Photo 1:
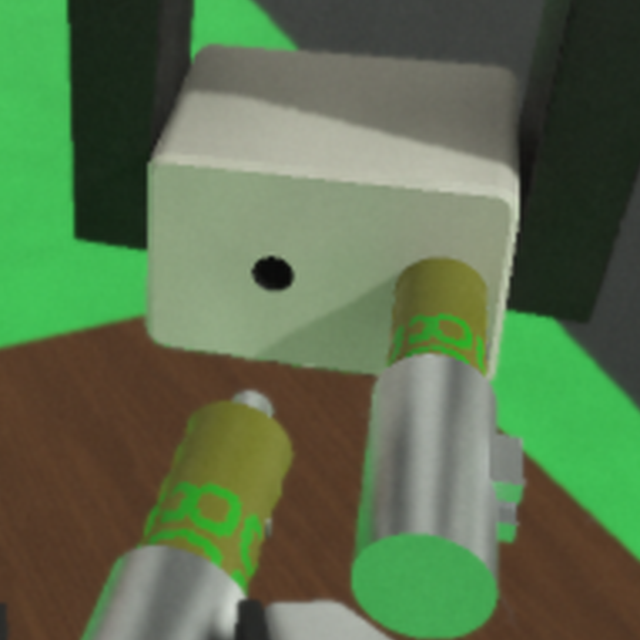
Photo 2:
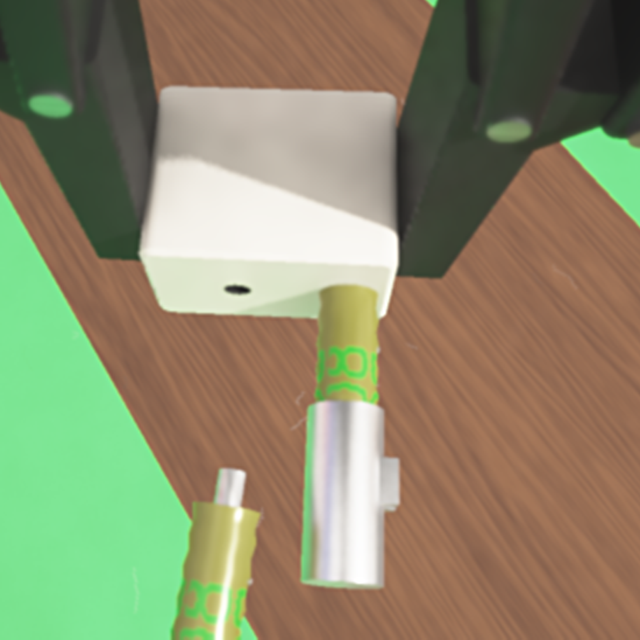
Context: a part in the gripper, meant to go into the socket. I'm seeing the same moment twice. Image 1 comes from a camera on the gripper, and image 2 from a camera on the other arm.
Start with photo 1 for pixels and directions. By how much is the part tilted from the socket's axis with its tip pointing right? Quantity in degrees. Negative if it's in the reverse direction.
5.2

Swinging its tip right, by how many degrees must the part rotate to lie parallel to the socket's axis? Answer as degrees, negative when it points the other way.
-5.2

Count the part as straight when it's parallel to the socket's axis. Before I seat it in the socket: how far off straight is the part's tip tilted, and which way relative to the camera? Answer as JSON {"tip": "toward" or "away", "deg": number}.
{"tip": "toward", "deg": 3.7}

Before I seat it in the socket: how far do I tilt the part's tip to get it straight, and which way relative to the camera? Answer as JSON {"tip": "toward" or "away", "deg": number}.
{"tip": "away", "deg": 3.7}

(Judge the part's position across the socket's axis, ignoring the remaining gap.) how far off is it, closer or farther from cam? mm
closer, 5.2 mm

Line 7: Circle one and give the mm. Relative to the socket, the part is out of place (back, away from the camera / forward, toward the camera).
Forward, toward the camera, 5.2 mm
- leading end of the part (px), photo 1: (252,406)
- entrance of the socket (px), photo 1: (272,274)
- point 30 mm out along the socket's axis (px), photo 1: (231,448)
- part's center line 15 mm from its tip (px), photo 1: (209,521)
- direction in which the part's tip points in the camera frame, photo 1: [0.39, -0.51, 0.77]
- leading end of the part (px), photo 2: (232,470)
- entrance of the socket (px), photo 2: (237,289)
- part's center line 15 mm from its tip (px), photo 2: (214,582)
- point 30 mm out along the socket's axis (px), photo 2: (222,479)
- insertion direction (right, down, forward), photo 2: [0.07, -0.90, 0.43]
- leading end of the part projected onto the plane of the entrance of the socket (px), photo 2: (246,278)
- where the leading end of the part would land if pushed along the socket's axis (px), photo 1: (291,238)

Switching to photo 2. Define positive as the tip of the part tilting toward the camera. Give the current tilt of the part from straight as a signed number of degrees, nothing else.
3.4

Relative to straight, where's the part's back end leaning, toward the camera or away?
It's leaning away from the camera.
